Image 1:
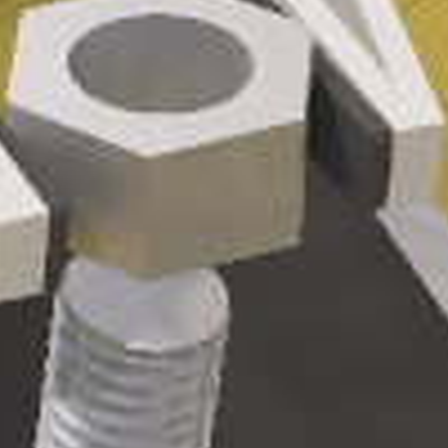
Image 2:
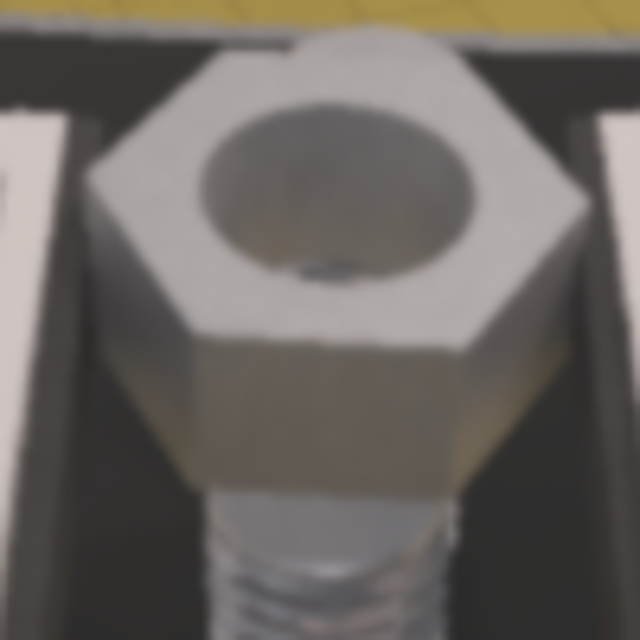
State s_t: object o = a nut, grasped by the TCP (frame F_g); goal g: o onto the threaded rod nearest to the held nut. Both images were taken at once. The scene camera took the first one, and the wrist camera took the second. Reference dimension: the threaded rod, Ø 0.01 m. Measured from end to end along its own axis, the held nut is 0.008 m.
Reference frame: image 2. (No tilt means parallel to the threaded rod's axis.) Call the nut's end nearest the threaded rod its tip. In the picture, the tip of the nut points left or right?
left
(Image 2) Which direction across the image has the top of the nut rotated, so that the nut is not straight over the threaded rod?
Right
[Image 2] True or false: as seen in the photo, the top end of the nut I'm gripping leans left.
False
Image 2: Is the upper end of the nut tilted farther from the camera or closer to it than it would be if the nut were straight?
closer
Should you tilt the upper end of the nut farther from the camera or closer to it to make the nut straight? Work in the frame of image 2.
farther
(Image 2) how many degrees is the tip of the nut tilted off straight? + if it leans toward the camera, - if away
-7°
